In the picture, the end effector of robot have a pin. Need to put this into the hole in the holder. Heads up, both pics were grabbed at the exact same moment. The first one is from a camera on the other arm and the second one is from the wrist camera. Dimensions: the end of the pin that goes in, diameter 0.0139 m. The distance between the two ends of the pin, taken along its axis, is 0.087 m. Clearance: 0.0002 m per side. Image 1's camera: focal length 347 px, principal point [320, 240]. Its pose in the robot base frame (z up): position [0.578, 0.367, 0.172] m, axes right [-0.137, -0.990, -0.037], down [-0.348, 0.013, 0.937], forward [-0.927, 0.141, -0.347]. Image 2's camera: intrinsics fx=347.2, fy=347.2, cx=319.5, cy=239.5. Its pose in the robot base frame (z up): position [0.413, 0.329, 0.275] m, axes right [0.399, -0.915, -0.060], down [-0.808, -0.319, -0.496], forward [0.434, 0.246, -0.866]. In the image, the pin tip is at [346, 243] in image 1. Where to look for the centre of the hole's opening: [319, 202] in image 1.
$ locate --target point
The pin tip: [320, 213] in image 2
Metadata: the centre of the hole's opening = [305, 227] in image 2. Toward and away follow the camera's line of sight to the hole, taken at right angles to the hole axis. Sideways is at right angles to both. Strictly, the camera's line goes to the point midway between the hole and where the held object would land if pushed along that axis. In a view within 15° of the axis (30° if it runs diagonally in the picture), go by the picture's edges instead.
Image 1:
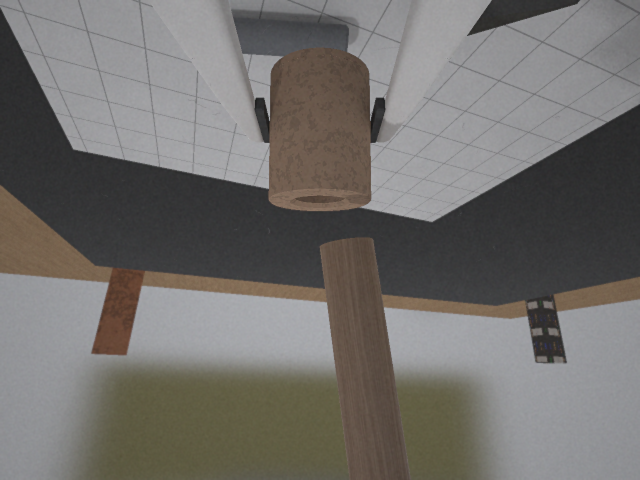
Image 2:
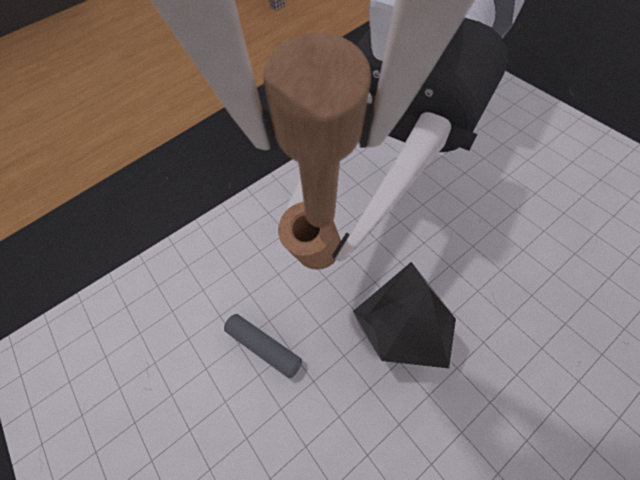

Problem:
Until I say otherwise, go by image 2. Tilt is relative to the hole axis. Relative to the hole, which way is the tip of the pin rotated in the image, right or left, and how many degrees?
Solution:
Left, 8 degrees
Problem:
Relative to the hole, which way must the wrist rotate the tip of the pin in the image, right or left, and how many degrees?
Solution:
Right, 8 degrees
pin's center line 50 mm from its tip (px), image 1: [376, 452]
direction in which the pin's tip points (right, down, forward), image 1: [-0.13, -0.98, 0.18]
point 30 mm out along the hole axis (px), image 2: [291, 205]
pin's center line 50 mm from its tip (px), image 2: [319, 158]
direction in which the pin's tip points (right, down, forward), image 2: [0.01, 0.28, 0.96]
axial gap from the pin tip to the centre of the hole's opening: 12.3 mm
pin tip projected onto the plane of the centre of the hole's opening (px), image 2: [324, 221]
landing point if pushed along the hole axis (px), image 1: [345, 196]
